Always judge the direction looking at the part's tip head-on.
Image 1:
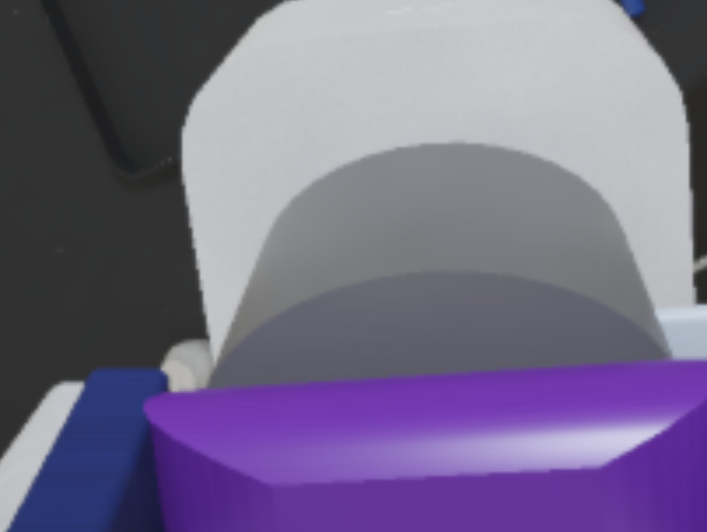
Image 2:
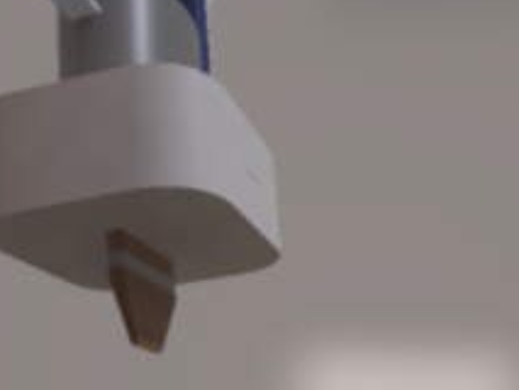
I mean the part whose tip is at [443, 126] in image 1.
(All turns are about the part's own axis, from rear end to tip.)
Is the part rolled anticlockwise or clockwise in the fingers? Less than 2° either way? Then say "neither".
Clockwise
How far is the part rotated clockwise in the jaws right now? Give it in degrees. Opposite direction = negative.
+6
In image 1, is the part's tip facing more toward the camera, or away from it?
Away
